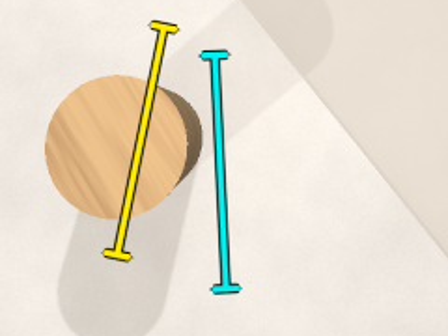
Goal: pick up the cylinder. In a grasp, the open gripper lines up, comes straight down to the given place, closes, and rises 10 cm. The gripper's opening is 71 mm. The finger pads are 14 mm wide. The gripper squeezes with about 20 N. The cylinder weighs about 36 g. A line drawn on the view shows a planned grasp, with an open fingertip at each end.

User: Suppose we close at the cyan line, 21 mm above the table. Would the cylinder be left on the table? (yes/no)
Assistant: yes
